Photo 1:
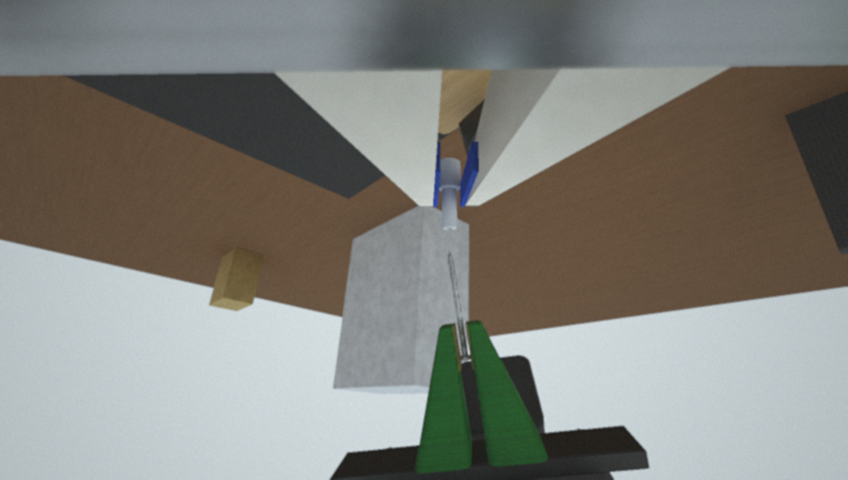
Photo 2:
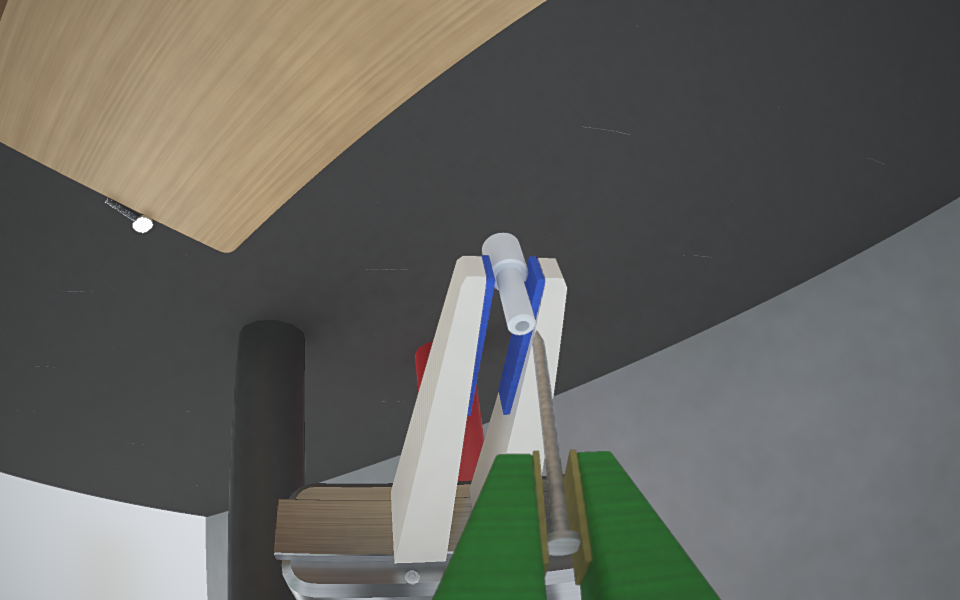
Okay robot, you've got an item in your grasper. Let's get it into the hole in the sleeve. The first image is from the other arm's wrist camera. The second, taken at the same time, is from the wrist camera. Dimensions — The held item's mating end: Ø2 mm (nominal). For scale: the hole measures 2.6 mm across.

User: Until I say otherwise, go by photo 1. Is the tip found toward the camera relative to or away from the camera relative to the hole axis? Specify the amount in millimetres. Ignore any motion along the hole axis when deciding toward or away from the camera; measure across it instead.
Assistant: away, 5.5 mm
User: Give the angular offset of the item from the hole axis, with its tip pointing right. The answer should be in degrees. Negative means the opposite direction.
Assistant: -8
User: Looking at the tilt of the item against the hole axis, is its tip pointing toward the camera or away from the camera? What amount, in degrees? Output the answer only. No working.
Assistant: toward, 5 degrees
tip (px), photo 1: (449, 250)
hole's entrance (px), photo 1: (449, 228)
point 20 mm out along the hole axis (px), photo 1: (450, 287)
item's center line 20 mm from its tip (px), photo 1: (457, 307)
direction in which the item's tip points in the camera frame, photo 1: [-0.15, -0.99, 0.06]
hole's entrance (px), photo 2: (522, 326)
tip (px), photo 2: (536, 330)
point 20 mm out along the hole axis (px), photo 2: (546, 417)
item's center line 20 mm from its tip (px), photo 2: (548, 426)
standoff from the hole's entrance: 6.8 mm
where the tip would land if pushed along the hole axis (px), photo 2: (528, 302)
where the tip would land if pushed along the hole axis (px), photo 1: (448, 231)
